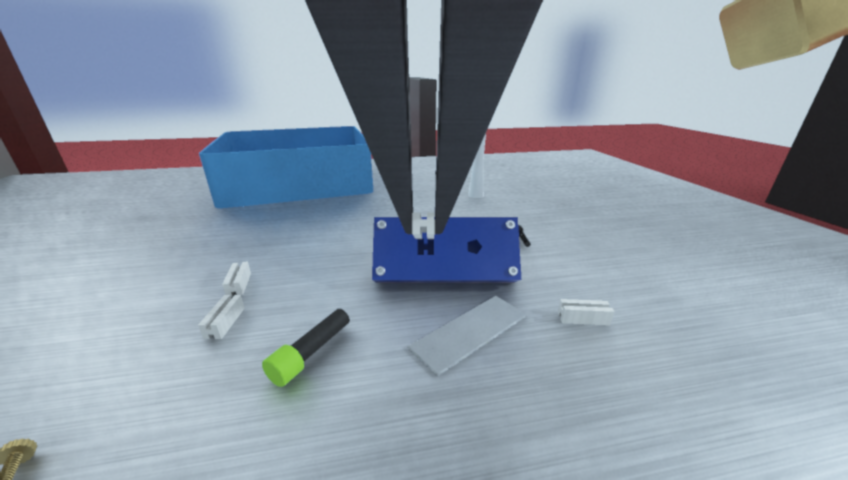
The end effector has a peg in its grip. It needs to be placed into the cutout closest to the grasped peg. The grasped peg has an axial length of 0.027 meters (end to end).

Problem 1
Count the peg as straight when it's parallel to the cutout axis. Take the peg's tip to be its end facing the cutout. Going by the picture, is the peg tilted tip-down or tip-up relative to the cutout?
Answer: tip-up

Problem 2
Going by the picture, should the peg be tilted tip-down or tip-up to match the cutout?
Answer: tip-down
